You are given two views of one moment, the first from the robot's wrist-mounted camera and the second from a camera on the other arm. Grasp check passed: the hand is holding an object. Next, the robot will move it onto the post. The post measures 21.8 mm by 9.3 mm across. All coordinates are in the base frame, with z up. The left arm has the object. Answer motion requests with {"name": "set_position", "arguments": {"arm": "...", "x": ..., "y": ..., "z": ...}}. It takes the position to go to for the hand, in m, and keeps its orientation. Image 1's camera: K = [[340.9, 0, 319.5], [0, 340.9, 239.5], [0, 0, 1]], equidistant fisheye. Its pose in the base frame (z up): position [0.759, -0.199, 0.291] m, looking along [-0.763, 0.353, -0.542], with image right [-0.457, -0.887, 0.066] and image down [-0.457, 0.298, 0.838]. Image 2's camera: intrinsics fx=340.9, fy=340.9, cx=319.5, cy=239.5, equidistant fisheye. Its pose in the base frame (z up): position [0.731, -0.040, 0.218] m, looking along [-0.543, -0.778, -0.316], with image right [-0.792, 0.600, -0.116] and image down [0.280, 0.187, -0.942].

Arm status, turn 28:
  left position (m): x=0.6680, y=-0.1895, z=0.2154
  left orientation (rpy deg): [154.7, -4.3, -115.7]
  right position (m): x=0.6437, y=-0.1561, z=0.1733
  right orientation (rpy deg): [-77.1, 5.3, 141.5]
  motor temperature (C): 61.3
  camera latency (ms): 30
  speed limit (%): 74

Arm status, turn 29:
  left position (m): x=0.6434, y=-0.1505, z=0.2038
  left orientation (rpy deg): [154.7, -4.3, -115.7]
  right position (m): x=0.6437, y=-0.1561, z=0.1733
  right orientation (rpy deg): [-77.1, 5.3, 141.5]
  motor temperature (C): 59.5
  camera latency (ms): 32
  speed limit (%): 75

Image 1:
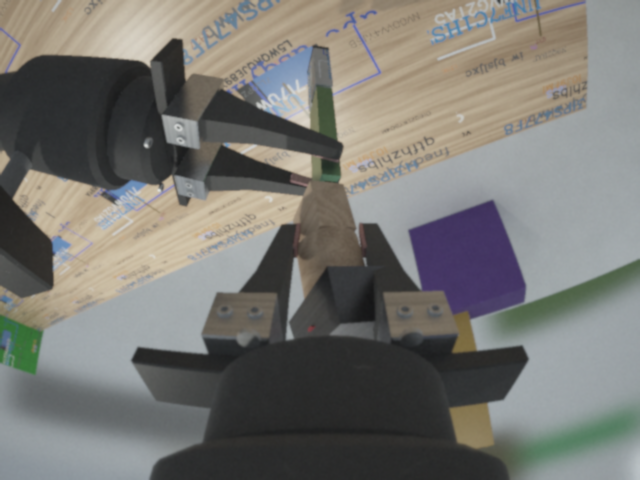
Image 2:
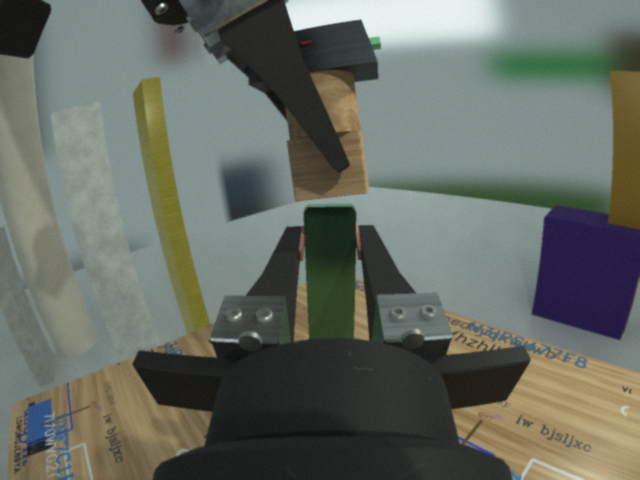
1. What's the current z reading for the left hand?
0.2038 m
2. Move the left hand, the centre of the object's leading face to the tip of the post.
{"name": "set_position", "arguments": {"arm": "left", "x": 0.6422, "y": -0.1553, "z": 0.1989}}
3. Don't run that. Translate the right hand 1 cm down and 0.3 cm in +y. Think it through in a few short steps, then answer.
Now at x=0.6437, y=-0.1561, z=0.1733
Move by x=0.0000, y=0.0030, z=-0.0100
x: 0.6437 + 0.0000 = 0.6437
y: -0.1561 + 0.0030 = -0.1531
z: 0.1733 - 0.0100 = 0.1633
=> {"name": "set_position", "arguments": {"arm": "right", "x": 0.6437, "y": -0.1531, "z": 0.1633}}
